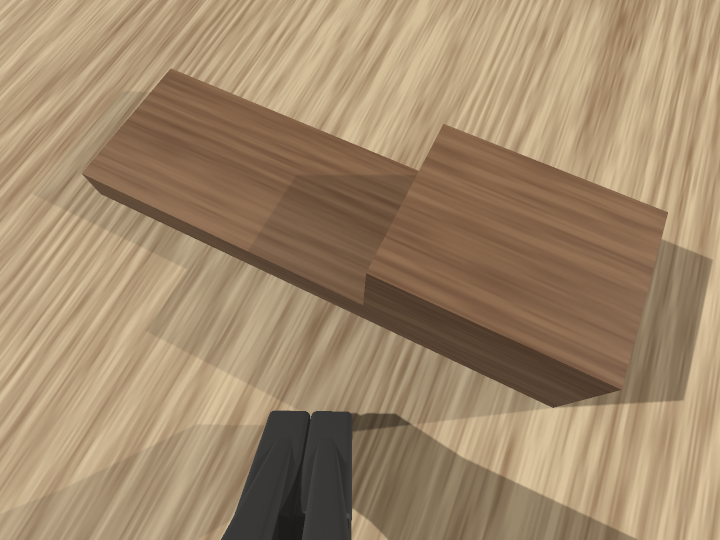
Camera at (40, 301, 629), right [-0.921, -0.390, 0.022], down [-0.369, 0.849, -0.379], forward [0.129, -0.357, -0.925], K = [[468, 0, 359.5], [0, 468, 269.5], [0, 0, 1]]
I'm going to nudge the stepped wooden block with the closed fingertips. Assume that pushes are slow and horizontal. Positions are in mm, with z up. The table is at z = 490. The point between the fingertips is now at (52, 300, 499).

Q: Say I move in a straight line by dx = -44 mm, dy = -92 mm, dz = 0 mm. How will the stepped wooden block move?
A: It slides, and turns counterclockwise by about 40° (seen from above).
